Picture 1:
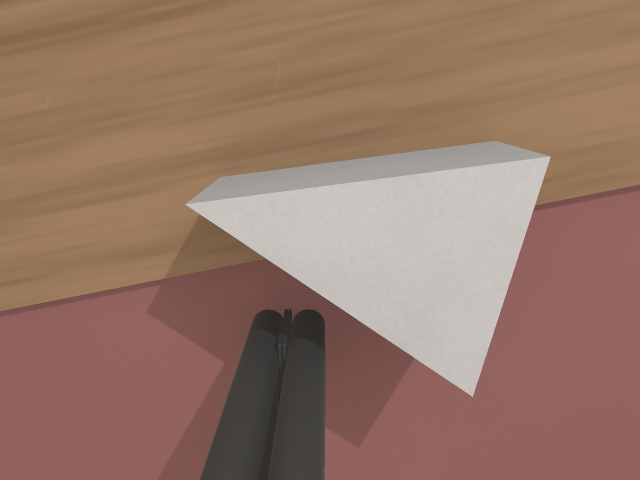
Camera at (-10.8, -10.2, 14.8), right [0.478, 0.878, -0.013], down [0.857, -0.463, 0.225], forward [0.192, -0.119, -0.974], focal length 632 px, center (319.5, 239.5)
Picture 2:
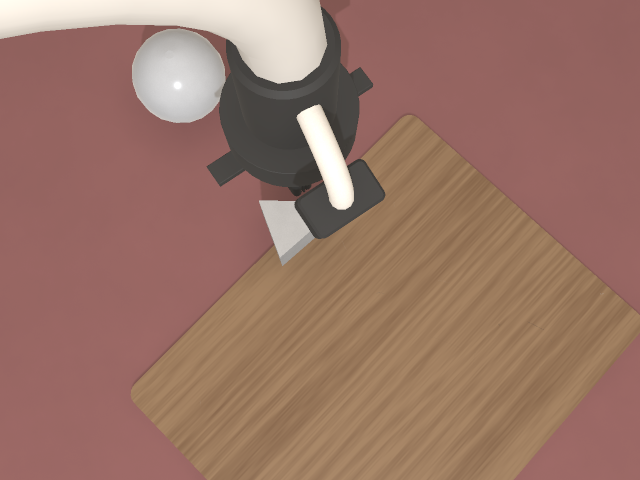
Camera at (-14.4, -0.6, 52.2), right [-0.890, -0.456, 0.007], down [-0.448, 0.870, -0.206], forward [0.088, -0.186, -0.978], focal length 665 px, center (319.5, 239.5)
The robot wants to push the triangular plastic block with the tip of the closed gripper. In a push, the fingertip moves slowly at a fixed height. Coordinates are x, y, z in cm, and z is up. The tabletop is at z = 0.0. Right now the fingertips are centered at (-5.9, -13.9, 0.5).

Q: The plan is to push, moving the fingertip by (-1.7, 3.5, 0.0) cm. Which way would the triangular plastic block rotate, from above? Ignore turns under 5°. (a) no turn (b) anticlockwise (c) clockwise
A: a

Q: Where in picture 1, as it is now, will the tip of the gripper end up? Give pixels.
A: (384, 224)
